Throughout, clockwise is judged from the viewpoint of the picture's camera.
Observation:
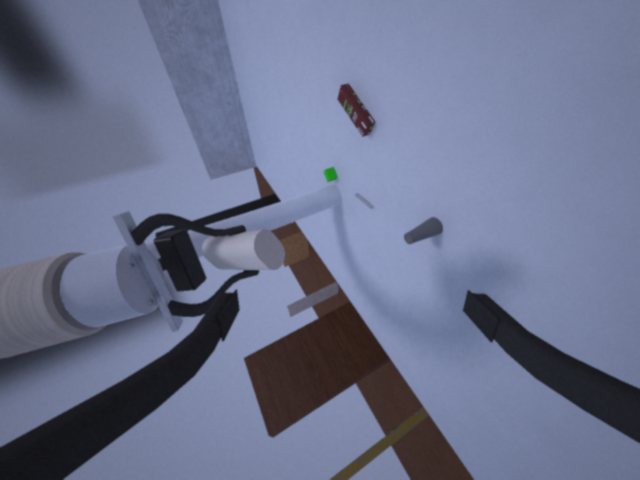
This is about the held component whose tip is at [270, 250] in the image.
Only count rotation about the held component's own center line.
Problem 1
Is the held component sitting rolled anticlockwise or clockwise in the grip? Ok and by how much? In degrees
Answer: anticlockwise, 24°
